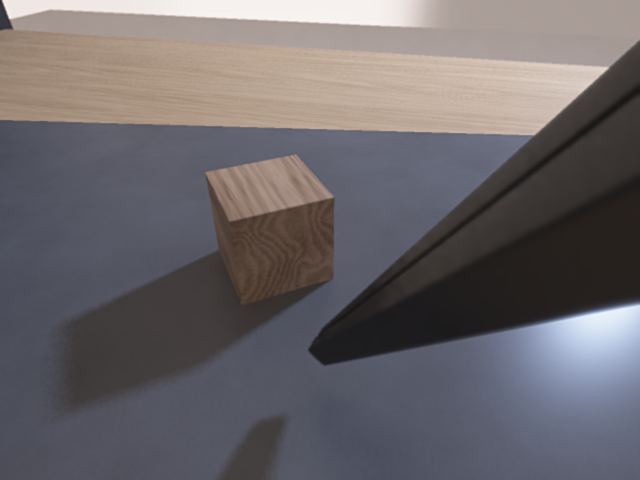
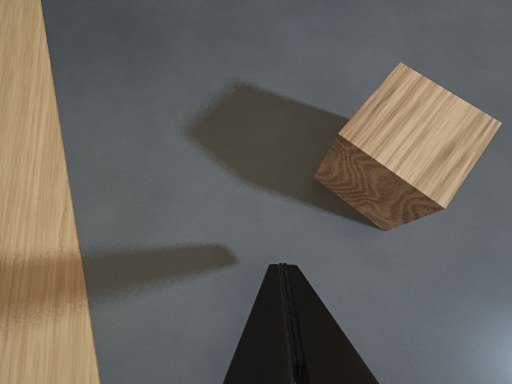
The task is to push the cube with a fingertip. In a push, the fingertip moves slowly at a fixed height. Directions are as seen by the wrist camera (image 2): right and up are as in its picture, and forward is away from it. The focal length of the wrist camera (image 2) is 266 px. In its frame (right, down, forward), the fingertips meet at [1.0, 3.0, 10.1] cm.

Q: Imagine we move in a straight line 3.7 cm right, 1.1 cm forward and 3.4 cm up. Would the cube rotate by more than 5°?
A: No.
